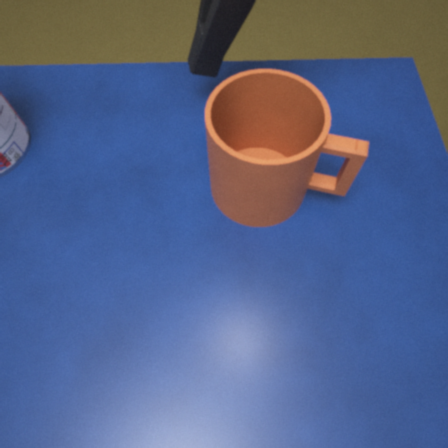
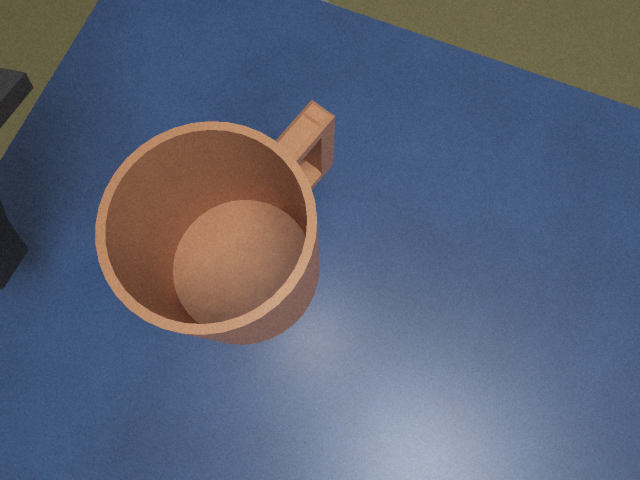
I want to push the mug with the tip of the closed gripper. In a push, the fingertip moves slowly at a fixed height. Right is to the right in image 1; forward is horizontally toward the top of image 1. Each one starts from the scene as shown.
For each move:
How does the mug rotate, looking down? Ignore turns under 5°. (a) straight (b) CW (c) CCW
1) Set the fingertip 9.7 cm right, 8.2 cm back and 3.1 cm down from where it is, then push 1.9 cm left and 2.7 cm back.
b
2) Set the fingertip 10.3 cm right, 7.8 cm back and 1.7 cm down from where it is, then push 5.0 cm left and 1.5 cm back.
a
